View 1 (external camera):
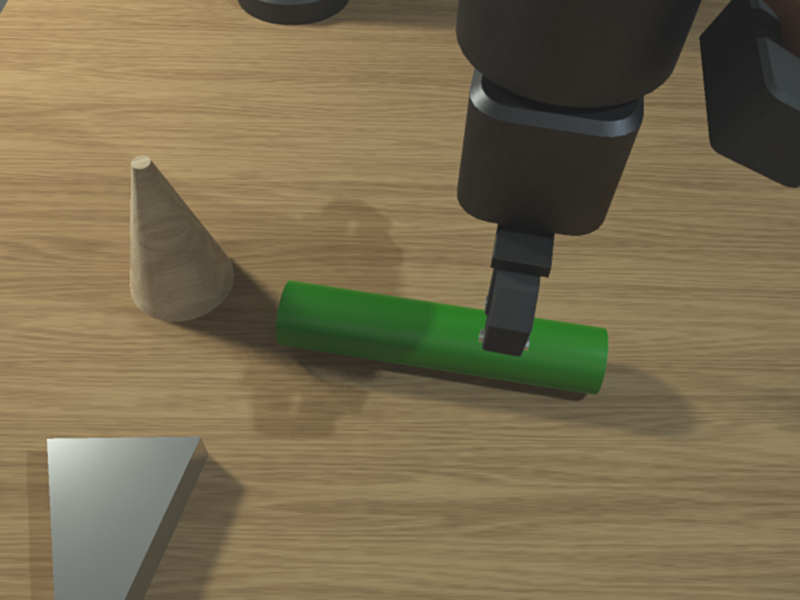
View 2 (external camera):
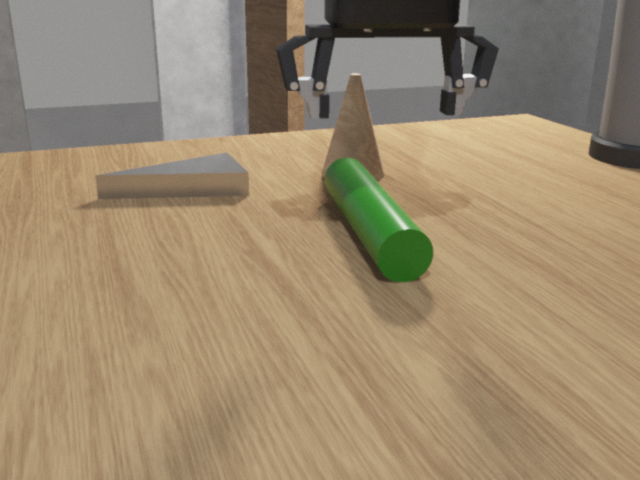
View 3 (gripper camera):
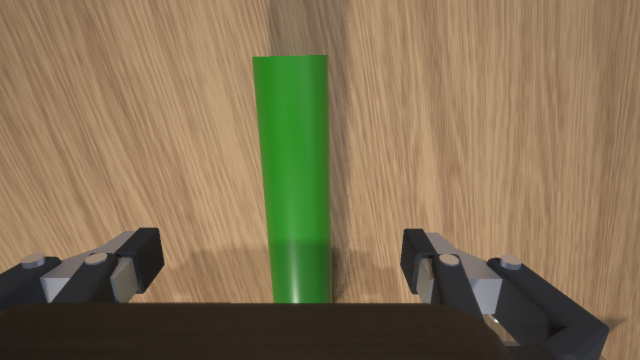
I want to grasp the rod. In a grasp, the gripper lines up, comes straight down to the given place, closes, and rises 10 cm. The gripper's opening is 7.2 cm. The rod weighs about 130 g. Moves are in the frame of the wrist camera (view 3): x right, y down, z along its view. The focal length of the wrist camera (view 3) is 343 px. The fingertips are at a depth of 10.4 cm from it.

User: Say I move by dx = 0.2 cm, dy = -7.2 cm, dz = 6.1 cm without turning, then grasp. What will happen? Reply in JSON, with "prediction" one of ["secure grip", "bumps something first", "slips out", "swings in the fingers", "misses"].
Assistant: {"prediction": "secure grip"}
